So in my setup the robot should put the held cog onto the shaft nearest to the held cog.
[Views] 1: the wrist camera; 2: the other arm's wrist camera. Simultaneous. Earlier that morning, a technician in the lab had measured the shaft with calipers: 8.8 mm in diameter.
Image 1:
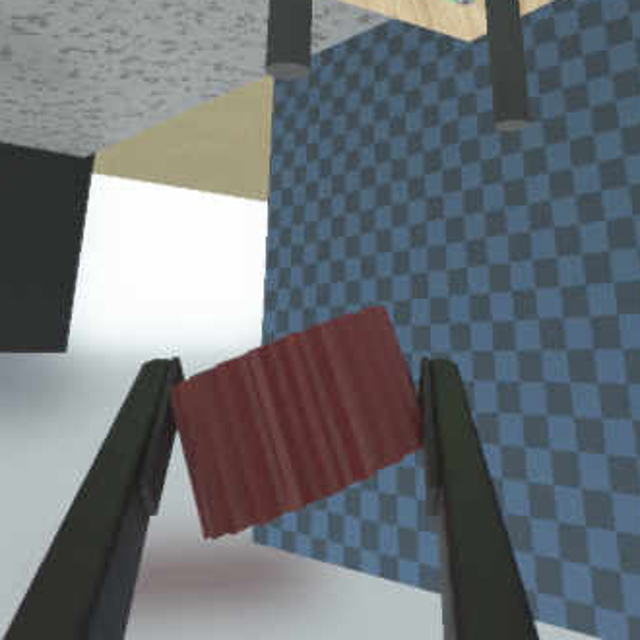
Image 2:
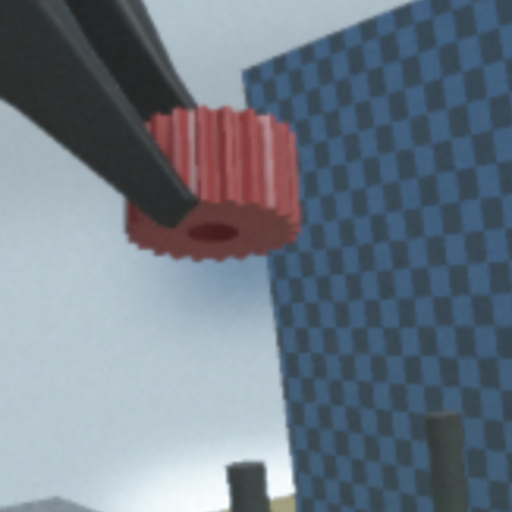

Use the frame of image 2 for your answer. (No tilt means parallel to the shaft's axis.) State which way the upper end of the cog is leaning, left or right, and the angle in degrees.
Right, 5.5 degrees
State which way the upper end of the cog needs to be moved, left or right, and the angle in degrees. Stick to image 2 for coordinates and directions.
Left, 5.5 degrees
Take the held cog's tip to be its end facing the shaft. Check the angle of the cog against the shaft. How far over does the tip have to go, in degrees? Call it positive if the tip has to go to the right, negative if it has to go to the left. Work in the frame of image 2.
+5.5°
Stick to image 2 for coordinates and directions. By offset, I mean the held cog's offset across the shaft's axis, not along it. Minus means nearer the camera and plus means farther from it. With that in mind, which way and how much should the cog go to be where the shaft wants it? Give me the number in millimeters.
-1.0 mm
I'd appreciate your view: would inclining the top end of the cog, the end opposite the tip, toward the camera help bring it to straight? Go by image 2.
Yes
